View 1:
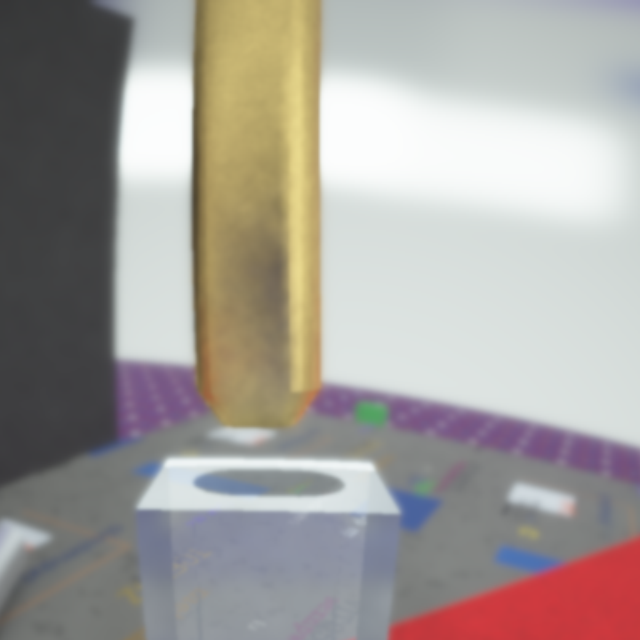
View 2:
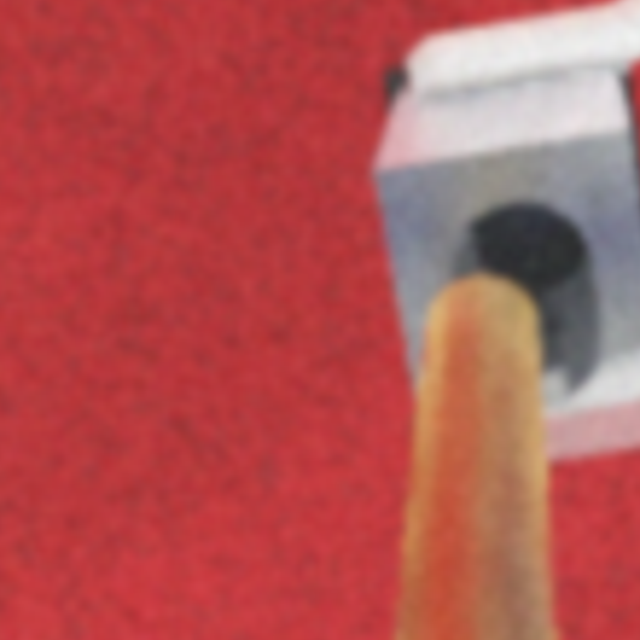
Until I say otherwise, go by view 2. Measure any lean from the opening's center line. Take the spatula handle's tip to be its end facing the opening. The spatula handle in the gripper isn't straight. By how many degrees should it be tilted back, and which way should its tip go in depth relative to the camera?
3.4°, tip away from the camera

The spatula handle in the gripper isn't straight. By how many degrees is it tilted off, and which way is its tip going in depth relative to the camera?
3.4°, tip toward the camera

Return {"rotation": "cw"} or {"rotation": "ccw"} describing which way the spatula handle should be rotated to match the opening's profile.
{"rotation": "ccw"}

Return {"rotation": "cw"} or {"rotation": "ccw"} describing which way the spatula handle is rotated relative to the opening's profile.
{"rotation": "cw"}

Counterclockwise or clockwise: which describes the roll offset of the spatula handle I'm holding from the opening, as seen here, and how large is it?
Clockwise, 11.2°.

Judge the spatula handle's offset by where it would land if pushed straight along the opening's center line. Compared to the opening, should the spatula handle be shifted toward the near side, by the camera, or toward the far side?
Toward the near side, 1.8 mm.

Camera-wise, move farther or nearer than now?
Nearer

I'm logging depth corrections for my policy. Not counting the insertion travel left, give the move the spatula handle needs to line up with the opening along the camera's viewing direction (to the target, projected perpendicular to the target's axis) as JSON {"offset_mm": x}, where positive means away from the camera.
{"offset_mm": -1.8}

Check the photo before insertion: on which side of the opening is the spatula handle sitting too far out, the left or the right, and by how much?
The left, 3.2 mm
